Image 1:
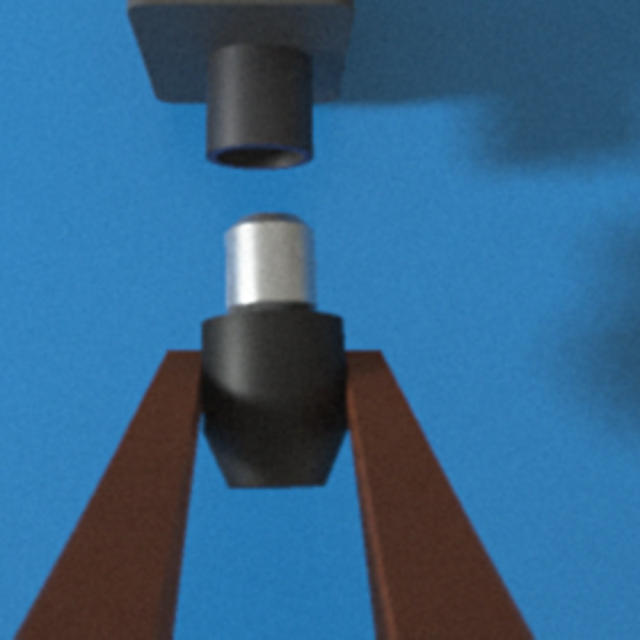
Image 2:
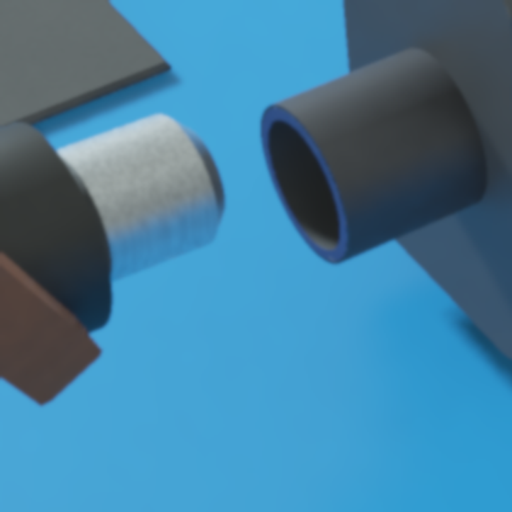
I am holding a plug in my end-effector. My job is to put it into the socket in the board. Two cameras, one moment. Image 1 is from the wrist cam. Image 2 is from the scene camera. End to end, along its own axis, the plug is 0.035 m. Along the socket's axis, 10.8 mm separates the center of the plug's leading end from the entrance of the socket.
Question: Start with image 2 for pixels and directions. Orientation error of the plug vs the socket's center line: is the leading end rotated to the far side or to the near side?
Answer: Far side
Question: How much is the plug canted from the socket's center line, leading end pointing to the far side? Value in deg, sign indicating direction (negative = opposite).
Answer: 4
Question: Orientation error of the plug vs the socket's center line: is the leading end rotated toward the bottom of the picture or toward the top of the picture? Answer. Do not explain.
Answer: Down
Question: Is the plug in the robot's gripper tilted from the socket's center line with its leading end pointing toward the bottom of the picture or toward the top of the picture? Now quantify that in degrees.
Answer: Down, 2°
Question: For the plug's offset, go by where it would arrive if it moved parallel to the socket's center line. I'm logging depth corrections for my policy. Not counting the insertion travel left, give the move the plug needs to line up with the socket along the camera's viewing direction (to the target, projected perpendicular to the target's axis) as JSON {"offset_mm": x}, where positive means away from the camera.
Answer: {"offset_mm": 6.4}
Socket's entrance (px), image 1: (259, 157)
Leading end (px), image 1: (269, 220)
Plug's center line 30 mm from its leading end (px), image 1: (276, 448)
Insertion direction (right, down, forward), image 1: [0.00, -0.95, 0.30]
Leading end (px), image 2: (200, 173)
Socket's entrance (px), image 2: (304, 185)
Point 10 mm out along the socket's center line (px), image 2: (208, 225)
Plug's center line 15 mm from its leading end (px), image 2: (46, 231)
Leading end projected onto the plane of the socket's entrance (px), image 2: (306, 130)
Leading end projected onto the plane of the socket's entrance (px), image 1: (269, 144)
